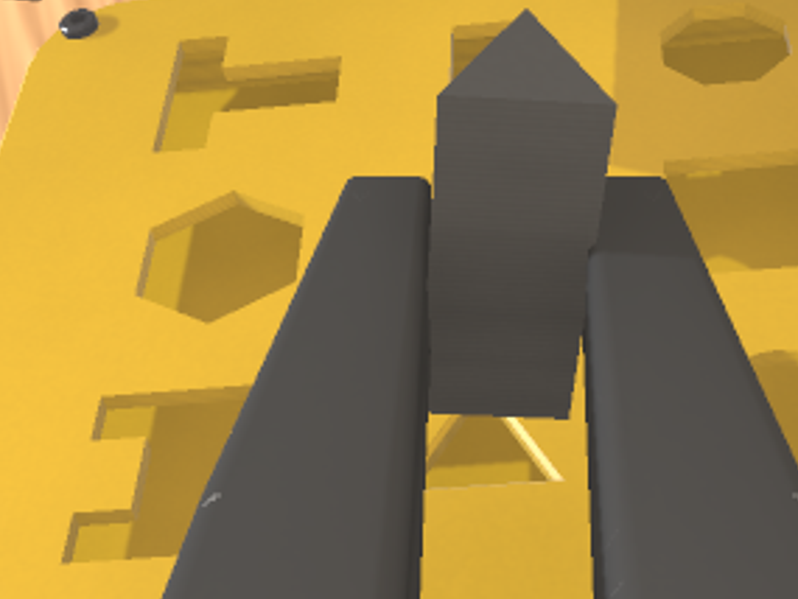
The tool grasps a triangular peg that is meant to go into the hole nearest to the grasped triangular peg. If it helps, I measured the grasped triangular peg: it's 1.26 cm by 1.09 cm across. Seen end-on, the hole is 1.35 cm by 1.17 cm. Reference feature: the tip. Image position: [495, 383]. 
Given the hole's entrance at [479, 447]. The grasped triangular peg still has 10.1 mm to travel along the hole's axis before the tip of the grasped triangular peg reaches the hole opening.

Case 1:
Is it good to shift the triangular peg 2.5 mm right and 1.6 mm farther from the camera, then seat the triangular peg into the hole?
No. That move goes the wrong way. Swing the triangular peg's upper end 11° left, pivoting on its tip. Shift the triangular peg 2.5 mm left and 1.6 mm farther from the camera. Then slide it straight in.

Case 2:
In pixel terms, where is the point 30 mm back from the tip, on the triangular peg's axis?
[522, 116]

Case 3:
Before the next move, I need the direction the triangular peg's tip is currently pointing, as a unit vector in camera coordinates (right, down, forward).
[-0.07, 0.73, 0.68]

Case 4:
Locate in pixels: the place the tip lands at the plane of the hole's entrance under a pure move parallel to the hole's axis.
[509, 455]
